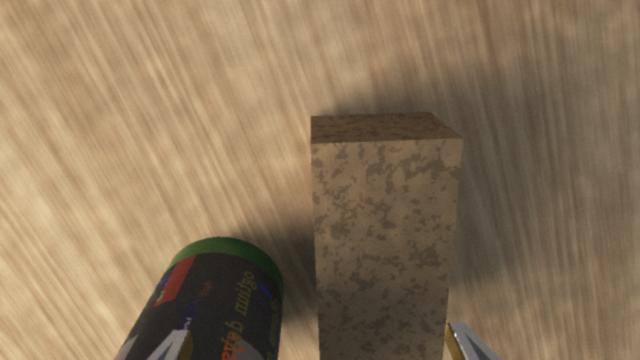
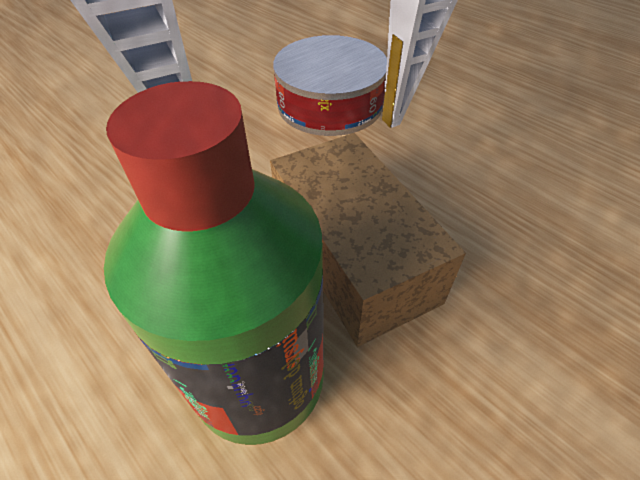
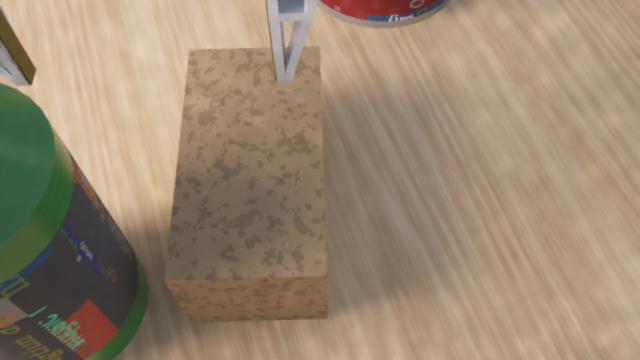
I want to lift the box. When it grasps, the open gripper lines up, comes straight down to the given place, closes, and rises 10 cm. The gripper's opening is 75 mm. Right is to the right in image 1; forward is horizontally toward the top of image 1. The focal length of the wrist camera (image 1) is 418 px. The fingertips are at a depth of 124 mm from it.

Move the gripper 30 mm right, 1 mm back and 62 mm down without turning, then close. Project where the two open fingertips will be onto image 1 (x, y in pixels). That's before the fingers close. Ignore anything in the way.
(298, 236) and (470, 232)

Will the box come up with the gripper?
Yes
